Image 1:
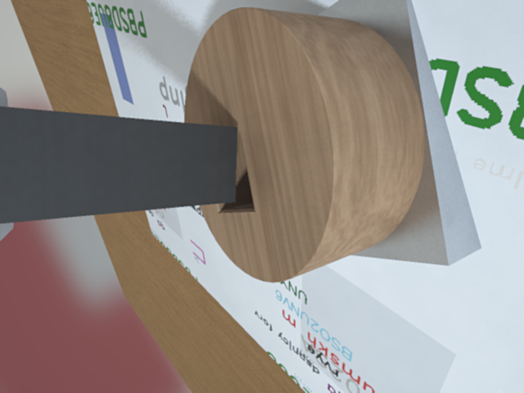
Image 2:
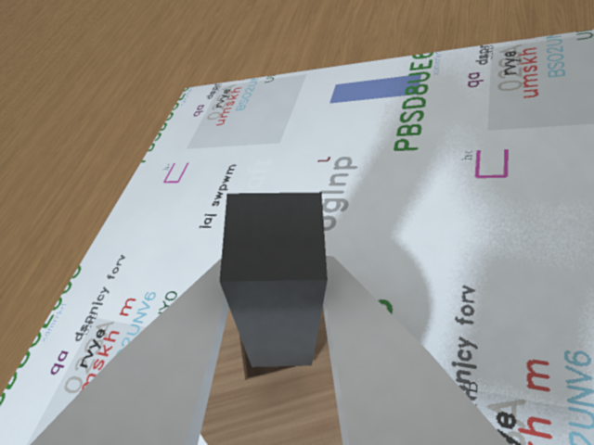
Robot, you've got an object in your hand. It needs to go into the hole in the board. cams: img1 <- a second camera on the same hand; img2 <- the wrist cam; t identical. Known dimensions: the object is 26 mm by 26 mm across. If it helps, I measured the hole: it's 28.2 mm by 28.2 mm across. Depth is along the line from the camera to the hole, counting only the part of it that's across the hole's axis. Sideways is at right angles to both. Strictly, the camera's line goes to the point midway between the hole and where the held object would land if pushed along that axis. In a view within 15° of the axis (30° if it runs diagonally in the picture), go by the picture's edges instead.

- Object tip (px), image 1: (214, 163)
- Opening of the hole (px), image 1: (227, 174)
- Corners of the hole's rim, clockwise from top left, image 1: (205, 144), (238, 131), (253, 209), (218, 210)
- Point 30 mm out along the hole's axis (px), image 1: (151, 187)
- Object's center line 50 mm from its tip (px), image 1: (67, 162)
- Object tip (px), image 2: (281, 336)
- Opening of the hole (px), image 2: (272, 339)
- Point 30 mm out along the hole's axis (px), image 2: (259, 309)
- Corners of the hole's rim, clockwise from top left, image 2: (239, 320), (295, 305), (308, 360), (247, 377)
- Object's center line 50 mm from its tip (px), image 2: (278, 295)
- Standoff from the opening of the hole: 5.7 mm
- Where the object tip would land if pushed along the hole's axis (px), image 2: (283, 341)
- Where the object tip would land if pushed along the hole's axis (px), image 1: (227, 161)
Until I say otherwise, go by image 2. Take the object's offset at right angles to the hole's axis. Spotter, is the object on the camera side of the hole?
Yes
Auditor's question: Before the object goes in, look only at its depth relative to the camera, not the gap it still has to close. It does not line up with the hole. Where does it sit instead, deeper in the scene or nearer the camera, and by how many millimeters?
Nearer the camera, 3.3 mm
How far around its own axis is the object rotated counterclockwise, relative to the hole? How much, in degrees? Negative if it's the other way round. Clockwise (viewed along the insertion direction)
-12
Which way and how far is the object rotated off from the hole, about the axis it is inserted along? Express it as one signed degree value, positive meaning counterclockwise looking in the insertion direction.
-12°
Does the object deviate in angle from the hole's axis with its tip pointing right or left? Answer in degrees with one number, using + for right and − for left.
-5
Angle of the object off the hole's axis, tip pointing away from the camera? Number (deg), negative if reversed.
11
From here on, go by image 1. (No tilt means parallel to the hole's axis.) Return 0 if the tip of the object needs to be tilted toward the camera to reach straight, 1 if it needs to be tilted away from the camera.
0
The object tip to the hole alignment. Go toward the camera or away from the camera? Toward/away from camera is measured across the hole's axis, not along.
Away
